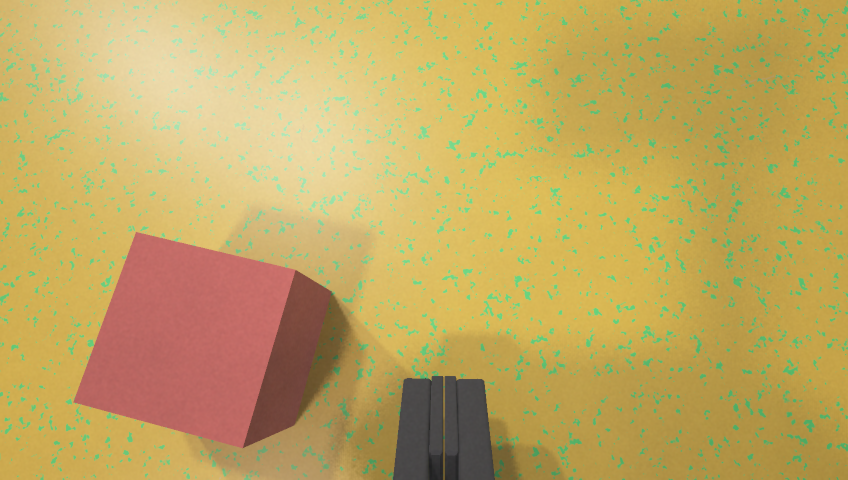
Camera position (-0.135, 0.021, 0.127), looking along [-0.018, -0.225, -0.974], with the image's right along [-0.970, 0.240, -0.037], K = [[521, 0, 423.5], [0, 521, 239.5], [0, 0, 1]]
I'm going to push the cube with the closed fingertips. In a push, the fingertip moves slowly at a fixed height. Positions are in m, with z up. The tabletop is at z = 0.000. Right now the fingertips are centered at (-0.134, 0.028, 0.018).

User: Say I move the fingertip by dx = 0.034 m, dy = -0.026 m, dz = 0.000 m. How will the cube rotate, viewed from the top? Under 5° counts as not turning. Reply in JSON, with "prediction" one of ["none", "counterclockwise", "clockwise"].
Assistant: {"prediction": "counterclockwise"}
